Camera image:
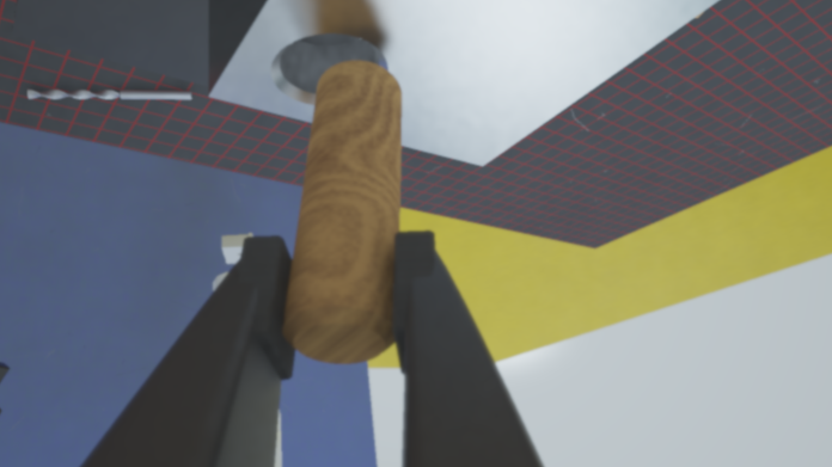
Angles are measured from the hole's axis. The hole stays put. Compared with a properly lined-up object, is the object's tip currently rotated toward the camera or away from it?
The tip is rotated 14° away from the camera.
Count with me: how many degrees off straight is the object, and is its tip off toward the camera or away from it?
14 degrees, away from the camera.
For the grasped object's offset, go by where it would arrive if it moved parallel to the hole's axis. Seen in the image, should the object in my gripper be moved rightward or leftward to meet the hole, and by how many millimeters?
Leftward, 6.4 mm
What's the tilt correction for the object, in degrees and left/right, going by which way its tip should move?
7° left
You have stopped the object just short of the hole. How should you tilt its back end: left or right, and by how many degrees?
Right, 7°
